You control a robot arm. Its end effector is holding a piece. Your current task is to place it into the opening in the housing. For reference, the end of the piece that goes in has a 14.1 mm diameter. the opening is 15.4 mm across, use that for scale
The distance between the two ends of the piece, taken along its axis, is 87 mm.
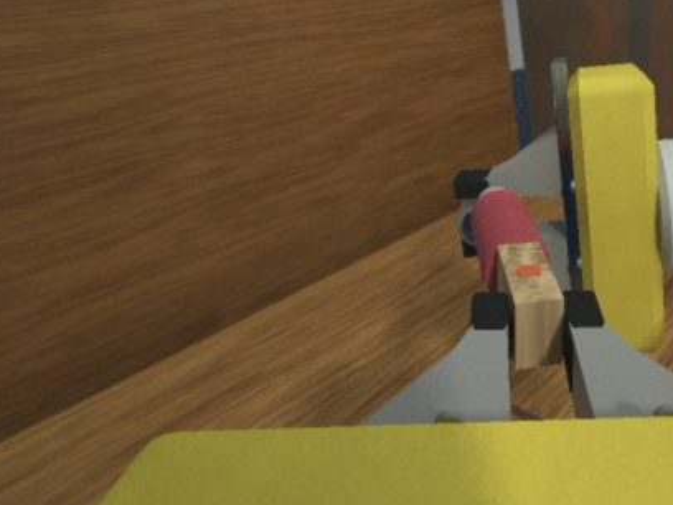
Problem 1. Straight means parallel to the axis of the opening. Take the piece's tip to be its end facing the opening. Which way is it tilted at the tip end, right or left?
left
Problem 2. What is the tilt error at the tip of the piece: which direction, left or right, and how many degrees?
Left, 8°
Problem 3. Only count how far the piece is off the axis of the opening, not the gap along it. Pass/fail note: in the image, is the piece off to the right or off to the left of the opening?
Off to the right
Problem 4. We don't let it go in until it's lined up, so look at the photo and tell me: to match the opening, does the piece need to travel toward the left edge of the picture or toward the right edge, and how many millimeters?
Toward the left edge, 5.7 mm
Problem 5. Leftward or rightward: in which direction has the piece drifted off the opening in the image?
Rightward
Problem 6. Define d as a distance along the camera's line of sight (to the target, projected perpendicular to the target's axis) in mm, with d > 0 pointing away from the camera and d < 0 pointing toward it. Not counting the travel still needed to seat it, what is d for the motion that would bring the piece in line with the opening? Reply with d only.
13.7
